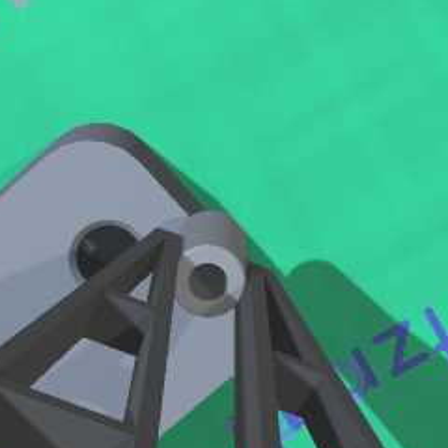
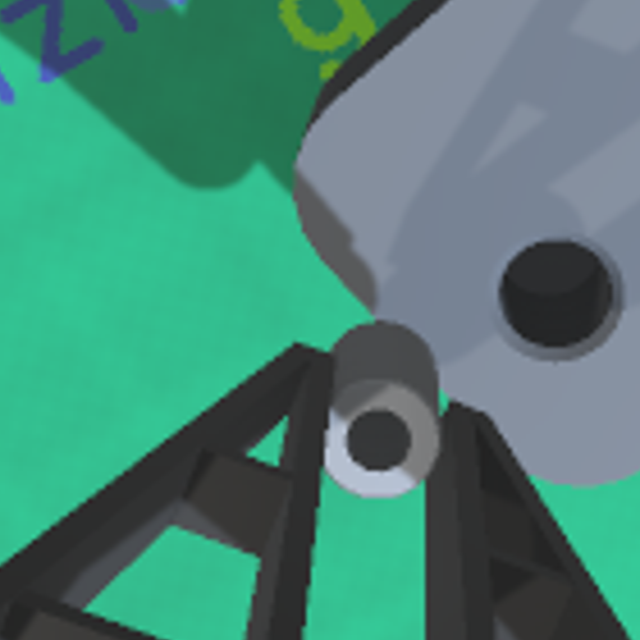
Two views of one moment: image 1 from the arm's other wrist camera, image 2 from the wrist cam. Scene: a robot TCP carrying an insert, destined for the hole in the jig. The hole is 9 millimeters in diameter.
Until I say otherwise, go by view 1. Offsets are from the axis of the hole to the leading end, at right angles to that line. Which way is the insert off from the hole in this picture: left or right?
right
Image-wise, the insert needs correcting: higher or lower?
Lower
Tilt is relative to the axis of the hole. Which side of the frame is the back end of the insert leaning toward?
Left
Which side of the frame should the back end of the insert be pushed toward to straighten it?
Right
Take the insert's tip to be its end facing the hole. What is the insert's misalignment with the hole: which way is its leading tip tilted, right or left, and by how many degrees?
Right, 2 degrees
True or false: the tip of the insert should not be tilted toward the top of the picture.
True
